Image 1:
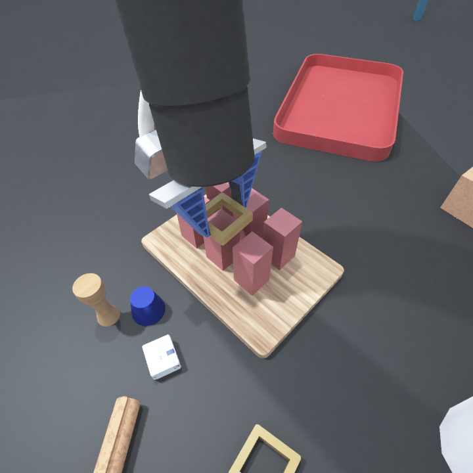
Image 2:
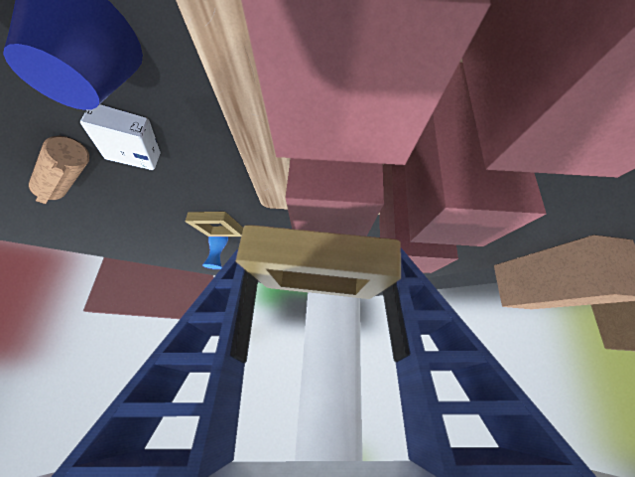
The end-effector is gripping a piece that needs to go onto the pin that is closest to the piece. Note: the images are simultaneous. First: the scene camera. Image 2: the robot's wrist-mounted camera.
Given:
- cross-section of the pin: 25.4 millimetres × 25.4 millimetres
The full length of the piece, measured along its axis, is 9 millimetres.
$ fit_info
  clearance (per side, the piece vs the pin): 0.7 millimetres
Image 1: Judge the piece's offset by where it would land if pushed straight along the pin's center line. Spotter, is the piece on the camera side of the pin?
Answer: Yes
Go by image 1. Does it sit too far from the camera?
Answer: No.
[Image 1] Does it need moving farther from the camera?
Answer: Yes.
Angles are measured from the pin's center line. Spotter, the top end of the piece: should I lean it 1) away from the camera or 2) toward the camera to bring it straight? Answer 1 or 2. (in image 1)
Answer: 1
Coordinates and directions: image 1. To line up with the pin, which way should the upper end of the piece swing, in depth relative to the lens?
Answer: Away from the lens
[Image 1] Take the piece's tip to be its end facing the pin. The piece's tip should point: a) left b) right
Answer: a
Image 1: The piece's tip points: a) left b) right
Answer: b
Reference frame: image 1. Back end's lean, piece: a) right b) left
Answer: b
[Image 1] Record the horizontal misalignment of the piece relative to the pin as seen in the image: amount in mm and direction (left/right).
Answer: 2.1 mm right
